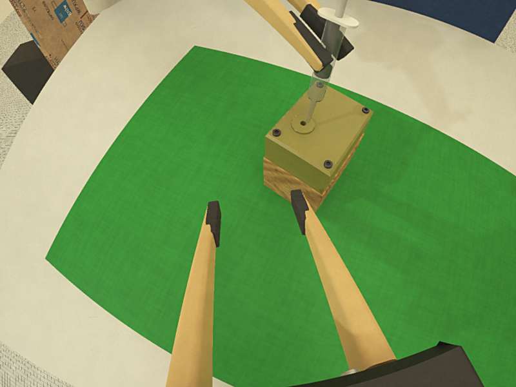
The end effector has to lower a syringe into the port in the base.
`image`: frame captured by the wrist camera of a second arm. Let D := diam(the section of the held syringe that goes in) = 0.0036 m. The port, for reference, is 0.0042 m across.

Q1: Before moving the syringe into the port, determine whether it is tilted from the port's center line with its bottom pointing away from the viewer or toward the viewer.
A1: Toward
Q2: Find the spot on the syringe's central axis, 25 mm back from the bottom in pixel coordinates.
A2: [316, 93]
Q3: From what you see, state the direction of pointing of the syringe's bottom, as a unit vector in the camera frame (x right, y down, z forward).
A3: [-0.07, 0.45, 0.89]
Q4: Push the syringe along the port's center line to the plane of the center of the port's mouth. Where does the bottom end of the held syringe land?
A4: [306, 126]
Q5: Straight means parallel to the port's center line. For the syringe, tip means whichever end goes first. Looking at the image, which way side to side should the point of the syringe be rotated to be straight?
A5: Right
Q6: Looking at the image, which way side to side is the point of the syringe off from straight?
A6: Left
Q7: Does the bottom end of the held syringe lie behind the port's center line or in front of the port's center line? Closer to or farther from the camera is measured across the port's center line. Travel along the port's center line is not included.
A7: In front
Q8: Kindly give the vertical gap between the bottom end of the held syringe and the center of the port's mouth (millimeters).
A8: 5.8
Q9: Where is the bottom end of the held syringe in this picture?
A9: [307, 121]
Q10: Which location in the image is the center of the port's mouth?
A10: [303, 123]
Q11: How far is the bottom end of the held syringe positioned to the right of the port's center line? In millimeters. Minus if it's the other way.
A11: 2.7
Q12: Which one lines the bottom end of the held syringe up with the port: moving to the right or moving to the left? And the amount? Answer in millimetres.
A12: 2.7 mm left
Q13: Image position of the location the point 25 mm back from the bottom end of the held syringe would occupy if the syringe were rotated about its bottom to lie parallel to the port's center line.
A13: [313, 95]
